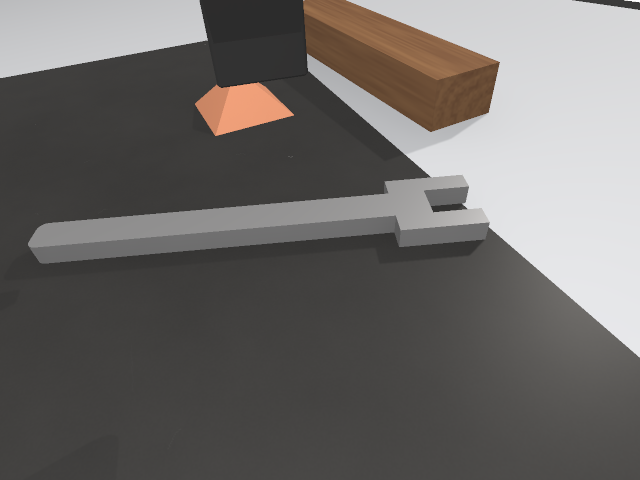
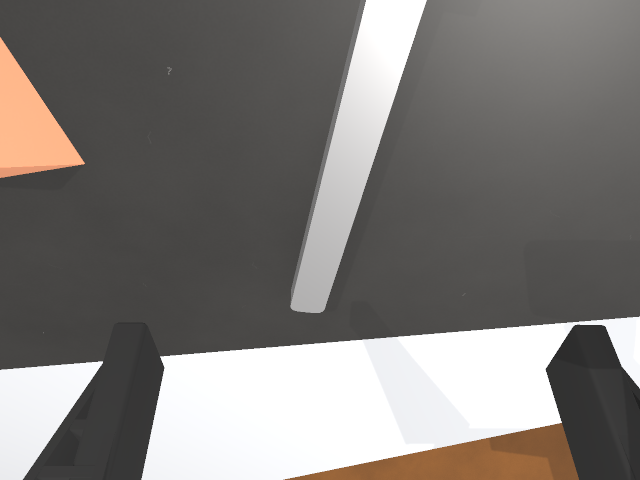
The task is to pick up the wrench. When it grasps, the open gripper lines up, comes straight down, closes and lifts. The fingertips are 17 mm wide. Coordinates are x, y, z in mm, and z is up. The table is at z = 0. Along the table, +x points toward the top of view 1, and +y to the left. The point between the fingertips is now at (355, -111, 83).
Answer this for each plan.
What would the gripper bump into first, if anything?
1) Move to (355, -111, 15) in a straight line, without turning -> Nothing
